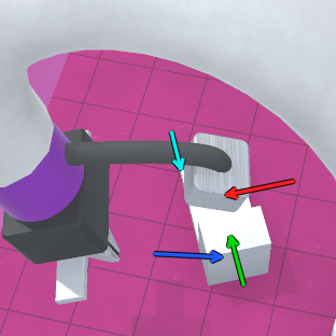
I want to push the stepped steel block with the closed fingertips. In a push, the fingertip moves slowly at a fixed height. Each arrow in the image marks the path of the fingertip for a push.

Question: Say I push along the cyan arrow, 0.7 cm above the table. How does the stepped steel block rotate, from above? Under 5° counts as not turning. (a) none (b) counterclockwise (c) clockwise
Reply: a
